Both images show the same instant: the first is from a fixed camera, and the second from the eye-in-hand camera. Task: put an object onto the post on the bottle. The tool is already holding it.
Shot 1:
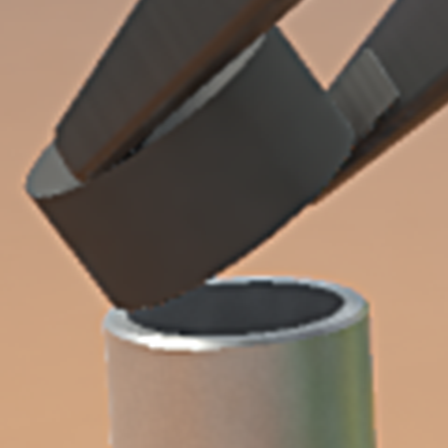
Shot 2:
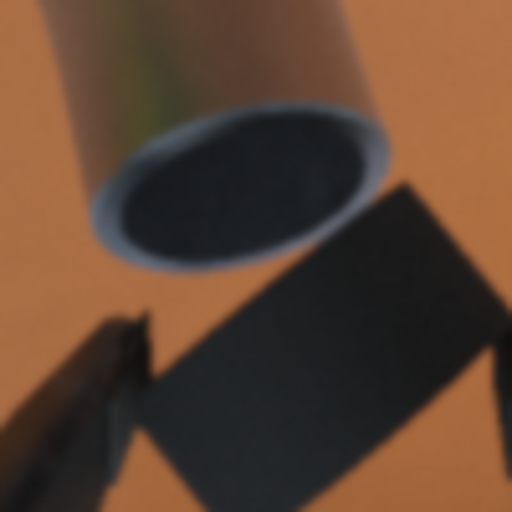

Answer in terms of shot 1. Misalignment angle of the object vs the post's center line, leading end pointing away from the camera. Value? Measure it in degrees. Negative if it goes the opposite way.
5

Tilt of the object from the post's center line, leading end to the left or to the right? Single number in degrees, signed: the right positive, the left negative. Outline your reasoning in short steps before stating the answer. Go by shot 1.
Leading end at [232, 217]
10 mm back along its center line: [185, 153]
If it were straight, that would be at [227, 137]
The difference has a component of 42.9 px to the left
At about 8.14 px/mm, that's 42.9 / 8.14 = 5.3 mm
Its back end leans asin(5.3 / 10) = 32° that way, so its leading end points to the right
=> 32
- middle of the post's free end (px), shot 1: [236, 307]
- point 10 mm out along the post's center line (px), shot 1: [231, 229]
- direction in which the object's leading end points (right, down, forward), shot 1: [0.57, 0.76, 0.31]
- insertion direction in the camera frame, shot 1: [0.06, 0.96, 0.27]
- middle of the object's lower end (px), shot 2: [268, 291]
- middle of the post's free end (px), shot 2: [246, 197]
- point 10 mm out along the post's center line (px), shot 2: [268, 277]
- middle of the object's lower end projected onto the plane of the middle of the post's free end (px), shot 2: [243, 197]
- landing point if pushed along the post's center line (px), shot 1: [237, 307]
